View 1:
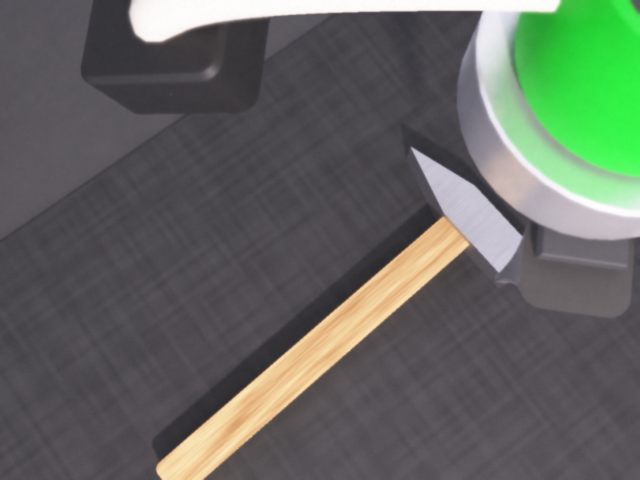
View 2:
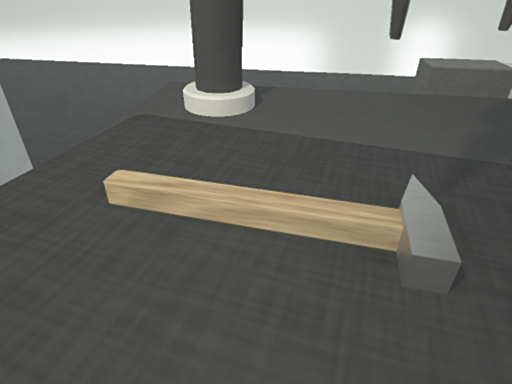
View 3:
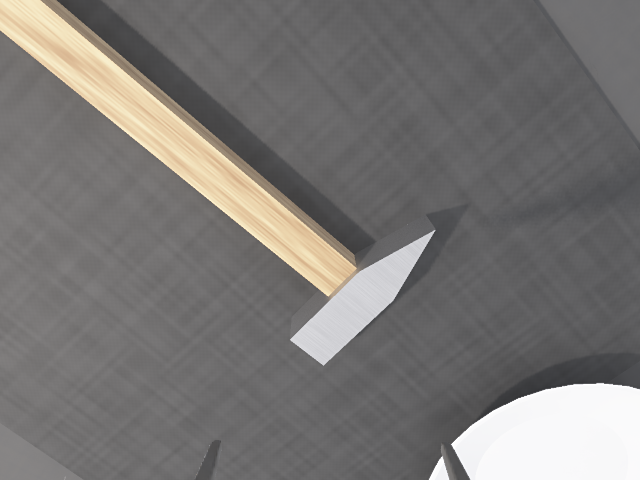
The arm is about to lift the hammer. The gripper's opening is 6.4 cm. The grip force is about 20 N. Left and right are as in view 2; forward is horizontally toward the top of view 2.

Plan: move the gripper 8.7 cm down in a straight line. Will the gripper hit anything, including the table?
No.
